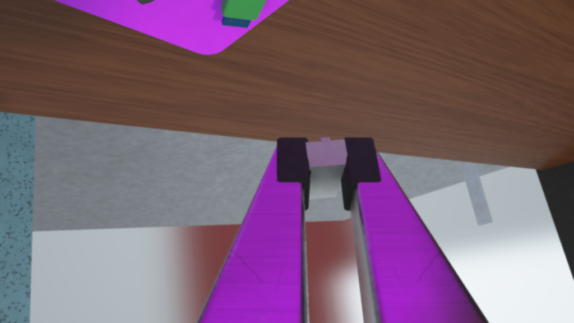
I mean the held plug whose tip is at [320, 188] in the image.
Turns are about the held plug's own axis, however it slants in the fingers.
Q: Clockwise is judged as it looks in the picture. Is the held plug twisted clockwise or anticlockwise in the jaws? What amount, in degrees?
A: anticlockwise, 5°

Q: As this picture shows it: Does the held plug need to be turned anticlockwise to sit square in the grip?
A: no
